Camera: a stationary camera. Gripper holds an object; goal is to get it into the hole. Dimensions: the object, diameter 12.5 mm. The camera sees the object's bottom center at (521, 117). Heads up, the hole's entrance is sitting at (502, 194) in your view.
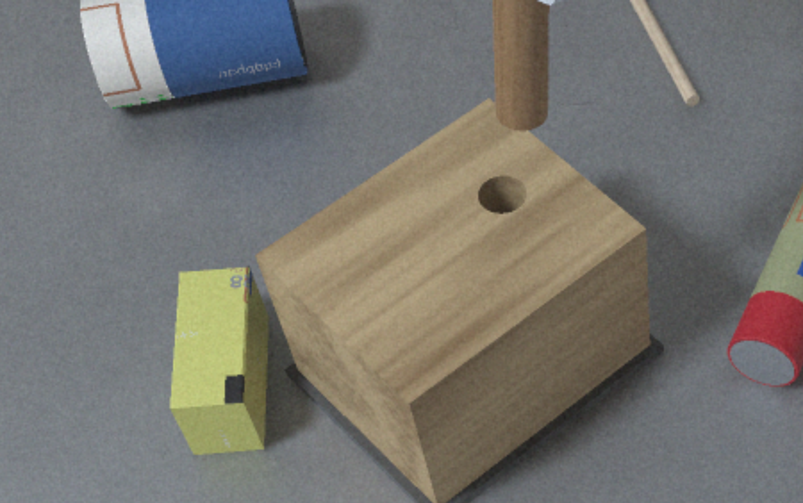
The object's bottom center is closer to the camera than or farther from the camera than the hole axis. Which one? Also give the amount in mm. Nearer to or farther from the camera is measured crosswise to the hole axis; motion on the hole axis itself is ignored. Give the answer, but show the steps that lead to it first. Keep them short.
Bottom at (521, 117), hole at (502, 194)
Gap along the axis ≈ 32.5 mm
Pushed straight in, it lands at (533, 207)
Its miss has a component of 16.7 px closer to the camera
Scale that way ≈ 2.99 px/mm
Offset = 16.7 / 2.99 = 5.6 mm
Answer: Closer, 5.6 mm

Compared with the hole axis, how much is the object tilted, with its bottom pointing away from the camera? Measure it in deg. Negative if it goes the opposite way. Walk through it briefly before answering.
Bottom at (521, 117)
30 mm back along its center line: (521, 17)
If it were straight, that would be at (509, 21)
The difference has a component of 3.9 px farther from the camera
At about 3.21 px/mm, that's 3.9 / 3.21 = 1.2 mm
Its back end leans asin(1.2 / 30) = 2° that way, so its bottom points closer to the camera
Answer: -2

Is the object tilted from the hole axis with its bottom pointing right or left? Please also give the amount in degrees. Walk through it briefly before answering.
Bottom at (521, 117)
30 mm back along its center line: (521, 17)
If it were straight, that would be at (509, 21)
The difference has a component of 11.9 px right
At about 4.48 px/mm, that's 11.9 / 4.48 = 2.7 mm
Its back end leans asin(2.7 / 30) = 5° that way, so its bottom points left
Answer: Left, 5 deg
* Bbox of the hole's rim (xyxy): [477, 175, 526, 213]
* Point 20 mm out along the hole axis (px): (494, 140)
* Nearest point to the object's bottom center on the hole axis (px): (488, 104)
